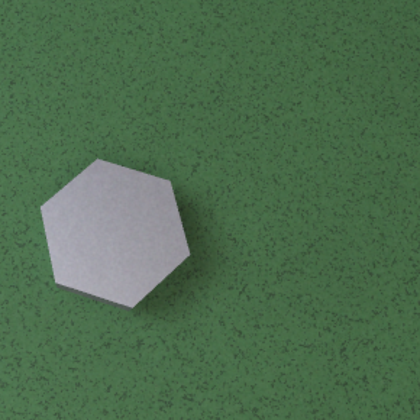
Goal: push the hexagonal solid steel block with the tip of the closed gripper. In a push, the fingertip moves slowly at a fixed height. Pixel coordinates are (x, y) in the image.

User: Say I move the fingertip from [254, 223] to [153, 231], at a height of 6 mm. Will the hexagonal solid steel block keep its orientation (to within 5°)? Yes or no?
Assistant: Yes
